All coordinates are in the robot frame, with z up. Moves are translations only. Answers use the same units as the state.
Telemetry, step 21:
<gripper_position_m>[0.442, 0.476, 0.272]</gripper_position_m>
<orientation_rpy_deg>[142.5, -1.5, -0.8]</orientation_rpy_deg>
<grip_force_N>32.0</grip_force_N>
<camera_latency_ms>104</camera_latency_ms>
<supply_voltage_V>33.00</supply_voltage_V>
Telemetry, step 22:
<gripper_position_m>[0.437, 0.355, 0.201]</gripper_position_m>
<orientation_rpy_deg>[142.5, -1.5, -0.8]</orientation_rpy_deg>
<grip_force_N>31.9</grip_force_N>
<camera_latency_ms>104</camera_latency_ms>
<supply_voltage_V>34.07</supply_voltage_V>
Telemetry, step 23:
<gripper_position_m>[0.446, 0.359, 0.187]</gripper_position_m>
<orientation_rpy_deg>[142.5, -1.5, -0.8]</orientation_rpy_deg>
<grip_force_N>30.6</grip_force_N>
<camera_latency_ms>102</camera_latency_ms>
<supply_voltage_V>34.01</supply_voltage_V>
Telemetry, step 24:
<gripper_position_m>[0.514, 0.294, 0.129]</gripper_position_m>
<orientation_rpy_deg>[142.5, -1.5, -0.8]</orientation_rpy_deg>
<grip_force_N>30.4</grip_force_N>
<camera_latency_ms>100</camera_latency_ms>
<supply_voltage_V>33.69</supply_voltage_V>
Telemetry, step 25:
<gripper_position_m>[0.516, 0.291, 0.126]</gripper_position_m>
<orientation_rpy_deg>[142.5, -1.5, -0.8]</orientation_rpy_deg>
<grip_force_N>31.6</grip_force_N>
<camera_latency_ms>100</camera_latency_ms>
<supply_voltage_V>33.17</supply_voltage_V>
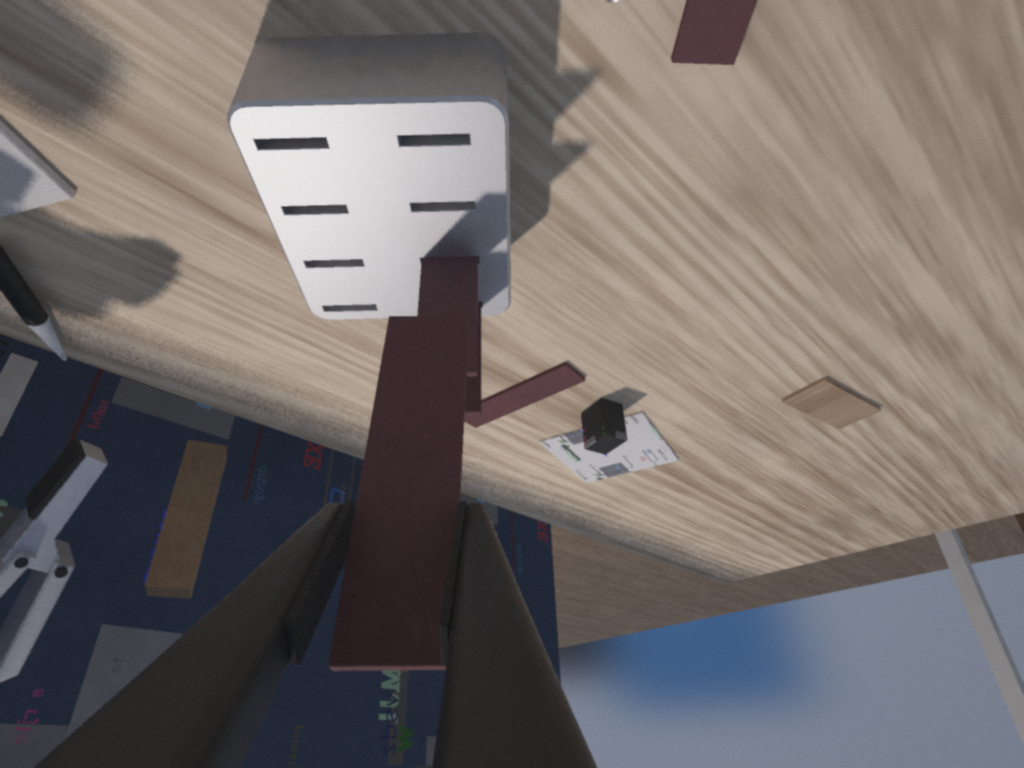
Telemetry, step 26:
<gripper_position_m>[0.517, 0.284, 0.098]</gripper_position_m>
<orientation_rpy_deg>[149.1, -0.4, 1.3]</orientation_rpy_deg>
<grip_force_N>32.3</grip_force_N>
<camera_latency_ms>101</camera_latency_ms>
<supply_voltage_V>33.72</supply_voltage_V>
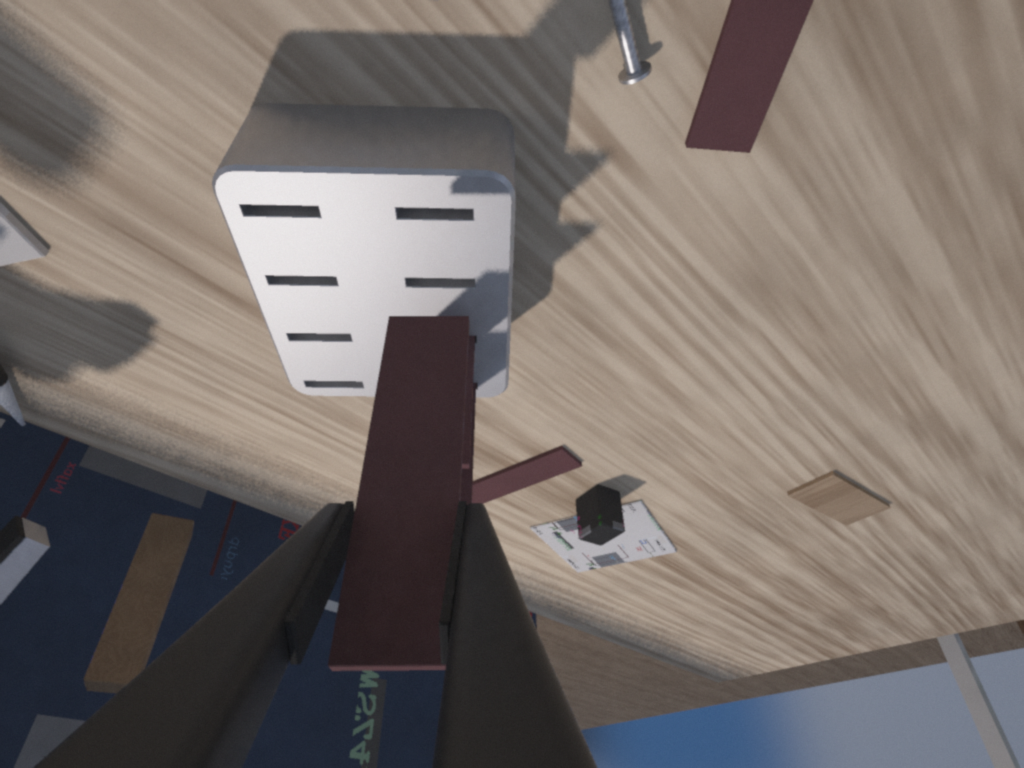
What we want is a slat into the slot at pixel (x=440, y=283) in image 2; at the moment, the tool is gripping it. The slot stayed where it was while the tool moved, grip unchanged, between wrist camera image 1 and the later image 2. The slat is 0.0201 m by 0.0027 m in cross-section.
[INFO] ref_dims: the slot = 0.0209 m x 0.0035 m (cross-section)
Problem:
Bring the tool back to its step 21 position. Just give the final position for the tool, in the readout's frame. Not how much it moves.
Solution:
[0.442, 0.476, 0.272]
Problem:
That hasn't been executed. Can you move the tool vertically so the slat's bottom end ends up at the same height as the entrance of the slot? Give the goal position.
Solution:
[0.517, 0.284, 0.067]
